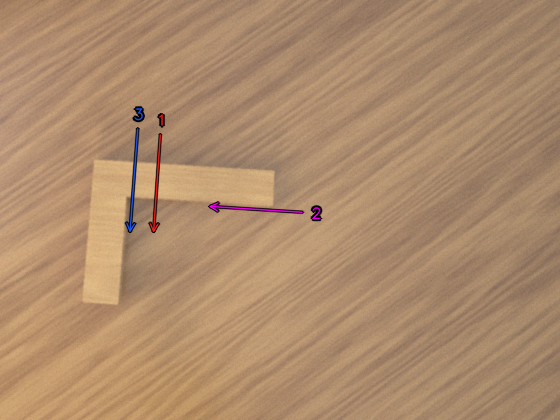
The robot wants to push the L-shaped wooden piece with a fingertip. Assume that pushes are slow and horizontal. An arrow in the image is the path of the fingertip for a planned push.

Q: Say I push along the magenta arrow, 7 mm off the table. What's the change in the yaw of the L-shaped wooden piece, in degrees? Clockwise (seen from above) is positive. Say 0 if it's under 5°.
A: 0
